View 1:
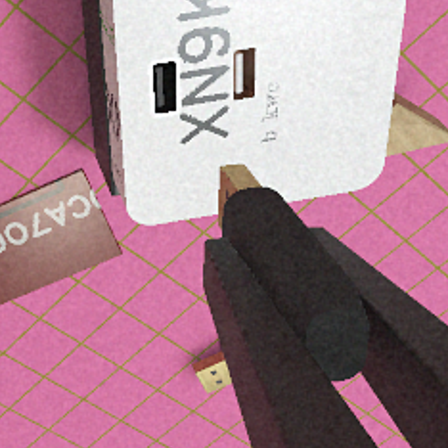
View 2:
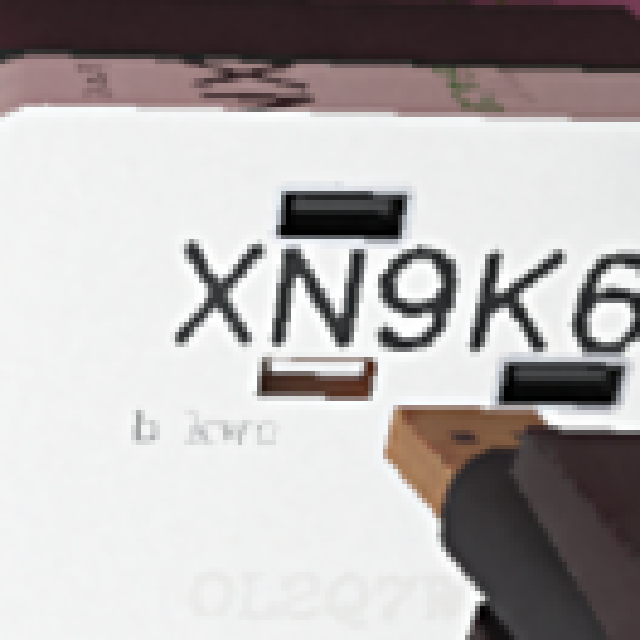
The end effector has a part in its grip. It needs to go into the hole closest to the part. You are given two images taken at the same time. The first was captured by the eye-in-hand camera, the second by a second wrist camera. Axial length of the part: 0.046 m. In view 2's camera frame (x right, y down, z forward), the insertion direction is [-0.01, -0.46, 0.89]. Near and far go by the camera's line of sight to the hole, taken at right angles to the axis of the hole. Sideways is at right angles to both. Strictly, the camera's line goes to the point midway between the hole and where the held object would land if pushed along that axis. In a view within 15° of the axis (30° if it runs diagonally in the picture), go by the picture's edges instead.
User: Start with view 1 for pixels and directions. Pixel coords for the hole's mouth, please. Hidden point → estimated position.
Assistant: (164, 88)
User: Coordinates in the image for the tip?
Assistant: (230, 194)
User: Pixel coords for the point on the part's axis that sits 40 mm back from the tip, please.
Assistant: (316, 318)
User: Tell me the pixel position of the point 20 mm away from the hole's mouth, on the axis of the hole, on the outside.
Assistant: (191, 128)
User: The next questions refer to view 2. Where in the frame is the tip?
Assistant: (457, 431)
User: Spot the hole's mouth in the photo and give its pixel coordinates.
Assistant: (342, 215)
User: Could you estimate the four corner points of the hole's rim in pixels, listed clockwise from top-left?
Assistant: (282, 189), (409, 192), (401, 241), (275, 238)
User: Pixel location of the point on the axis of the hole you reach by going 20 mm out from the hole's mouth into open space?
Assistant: (392, 302)
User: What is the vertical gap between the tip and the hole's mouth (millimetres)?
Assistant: 44 mm
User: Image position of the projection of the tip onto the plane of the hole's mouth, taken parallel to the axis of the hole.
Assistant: (333, 211)
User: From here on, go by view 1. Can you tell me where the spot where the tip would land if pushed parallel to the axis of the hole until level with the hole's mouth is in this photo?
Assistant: (163, 92)
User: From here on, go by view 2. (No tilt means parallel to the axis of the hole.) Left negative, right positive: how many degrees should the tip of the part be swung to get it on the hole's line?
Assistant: 8.7°
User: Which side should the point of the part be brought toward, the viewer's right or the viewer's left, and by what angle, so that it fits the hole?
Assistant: The viewer's right, 8.7°
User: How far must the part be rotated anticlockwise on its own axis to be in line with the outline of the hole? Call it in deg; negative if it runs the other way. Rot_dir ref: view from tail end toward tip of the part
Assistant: +3.1
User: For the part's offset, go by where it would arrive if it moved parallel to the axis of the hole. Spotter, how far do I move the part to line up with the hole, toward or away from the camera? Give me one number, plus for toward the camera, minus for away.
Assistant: -1 mm
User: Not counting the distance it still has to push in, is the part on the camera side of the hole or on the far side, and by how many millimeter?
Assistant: On the camera side, 1 mm.
